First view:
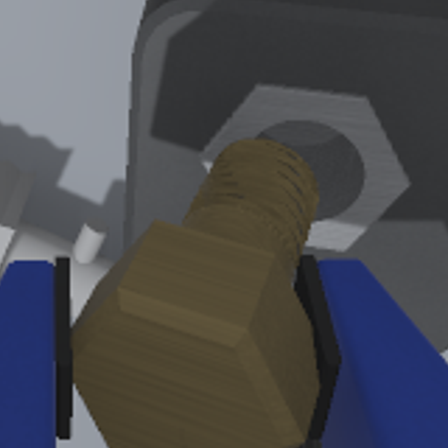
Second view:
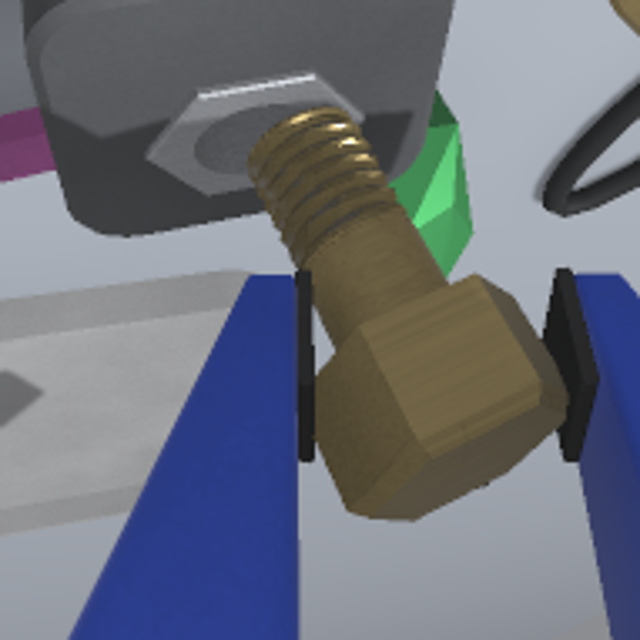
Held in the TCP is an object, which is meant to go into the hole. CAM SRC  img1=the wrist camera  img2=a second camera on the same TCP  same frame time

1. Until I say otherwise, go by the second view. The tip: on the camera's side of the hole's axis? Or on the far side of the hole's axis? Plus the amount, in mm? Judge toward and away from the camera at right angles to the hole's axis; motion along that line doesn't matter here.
camera's side, 0.6 mm

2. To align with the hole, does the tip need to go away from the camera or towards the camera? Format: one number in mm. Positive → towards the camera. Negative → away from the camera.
-0.6

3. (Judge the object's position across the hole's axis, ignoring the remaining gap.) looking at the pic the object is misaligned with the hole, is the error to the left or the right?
to the right

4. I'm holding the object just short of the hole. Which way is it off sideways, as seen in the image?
Right.

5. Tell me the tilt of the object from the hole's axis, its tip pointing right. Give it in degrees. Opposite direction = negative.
-12
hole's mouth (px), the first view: [302, 172]
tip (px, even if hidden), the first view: [265, 182]
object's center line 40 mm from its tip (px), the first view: [181, 379]
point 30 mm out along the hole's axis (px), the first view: [306, 313]
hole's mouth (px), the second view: [257, 140]
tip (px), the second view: [298, 142]
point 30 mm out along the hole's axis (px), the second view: [309, 363]
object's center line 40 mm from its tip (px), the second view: [453, 430]
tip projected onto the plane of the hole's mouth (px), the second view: [295, 128]
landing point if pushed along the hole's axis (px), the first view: [265, 174]

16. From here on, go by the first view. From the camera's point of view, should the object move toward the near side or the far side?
Toward the near side.

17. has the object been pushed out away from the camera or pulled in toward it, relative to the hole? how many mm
pushed out away from the camera, 0.8 mm
